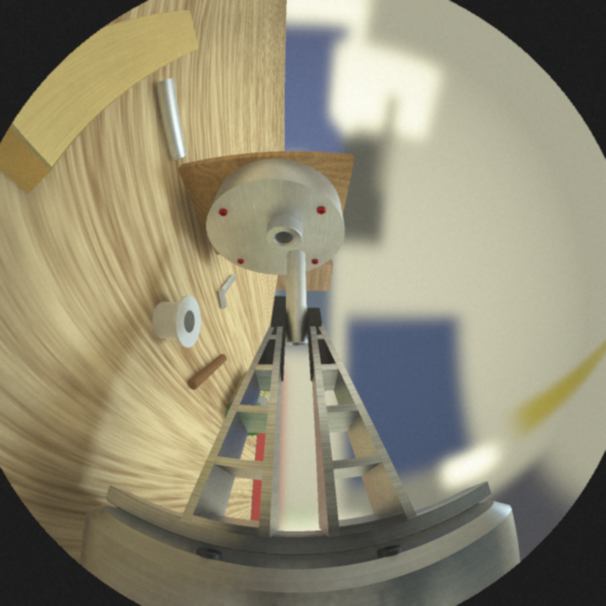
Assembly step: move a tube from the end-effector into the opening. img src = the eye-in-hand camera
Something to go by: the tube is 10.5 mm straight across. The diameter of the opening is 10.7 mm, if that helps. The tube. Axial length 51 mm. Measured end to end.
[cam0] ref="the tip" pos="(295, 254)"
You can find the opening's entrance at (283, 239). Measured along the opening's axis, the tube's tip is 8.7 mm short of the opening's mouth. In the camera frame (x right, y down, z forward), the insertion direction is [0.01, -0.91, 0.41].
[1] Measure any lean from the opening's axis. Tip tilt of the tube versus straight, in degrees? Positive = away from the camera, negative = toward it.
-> -3°
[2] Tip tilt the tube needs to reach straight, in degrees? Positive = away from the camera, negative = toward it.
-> +3°
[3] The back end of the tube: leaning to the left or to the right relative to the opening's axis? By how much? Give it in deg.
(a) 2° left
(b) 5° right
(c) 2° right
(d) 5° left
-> c
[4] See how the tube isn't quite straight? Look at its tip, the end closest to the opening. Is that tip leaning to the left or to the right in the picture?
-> Left
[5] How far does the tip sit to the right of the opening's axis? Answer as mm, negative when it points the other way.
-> 7.5
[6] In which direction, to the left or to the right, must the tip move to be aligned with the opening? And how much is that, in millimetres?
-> 7.5 mm left
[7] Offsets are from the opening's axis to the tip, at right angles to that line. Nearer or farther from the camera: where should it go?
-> nearer
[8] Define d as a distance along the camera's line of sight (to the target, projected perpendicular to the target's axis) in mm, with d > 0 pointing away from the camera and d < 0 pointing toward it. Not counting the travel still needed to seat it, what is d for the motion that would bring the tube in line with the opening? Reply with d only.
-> -3.3
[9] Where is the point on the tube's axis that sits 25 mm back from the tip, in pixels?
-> (296, 294)
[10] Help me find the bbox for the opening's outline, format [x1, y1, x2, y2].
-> [274, 233, 292, 244]
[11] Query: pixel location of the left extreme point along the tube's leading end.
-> (286, 254)
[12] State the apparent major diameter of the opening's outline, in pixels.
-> 18
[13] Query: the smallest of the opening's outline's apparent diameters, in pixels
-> 12
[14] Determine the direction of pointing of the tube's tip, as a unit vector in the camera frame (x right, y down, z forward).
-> [-0.01, -0.93, 0.36]
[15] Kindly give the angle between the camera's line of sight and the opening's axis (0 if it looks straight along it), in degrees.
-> 48
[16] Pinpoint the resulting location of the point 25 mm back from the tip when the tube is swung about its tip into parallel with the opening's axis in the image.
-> (294, 293)
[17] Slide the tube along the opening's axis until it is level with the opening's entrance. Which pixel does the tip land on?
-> (296, 243)
